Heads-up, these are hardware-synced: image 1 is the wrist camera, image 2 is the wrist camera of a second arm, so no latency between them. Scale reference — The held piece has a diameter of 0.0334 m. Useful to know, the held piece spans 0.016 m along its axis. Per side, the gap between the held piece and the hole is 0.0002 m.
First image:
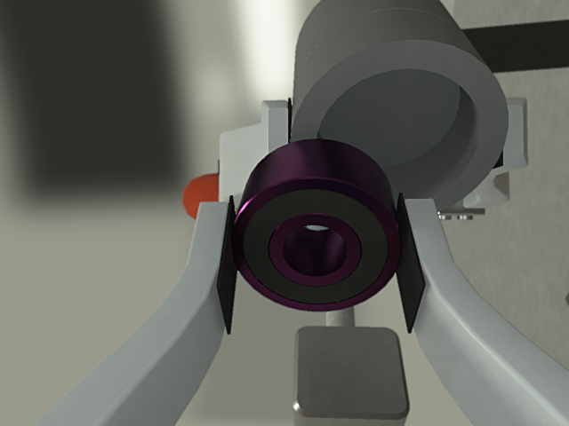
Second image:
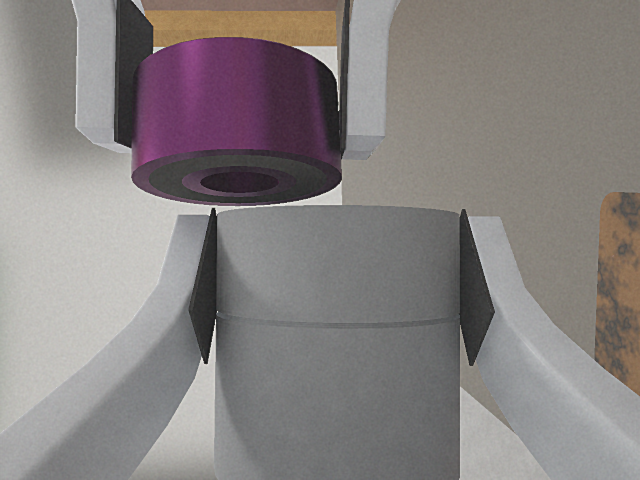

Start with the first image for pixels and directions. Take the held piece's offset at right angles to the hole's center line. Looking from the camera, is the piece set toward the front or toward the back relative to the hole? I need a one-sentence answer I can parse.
It is set toward the back.
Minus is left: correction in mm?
18.5 mm
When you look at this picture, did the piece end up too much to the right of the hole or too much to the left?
left
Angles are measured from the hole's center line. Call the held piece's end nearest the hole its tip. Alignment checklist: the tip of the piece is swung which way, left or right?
right
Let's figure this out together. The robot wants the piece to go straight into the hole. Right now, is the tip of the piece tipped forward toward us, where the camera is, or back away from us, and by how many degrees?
Back away from us, 7.7 degrees.
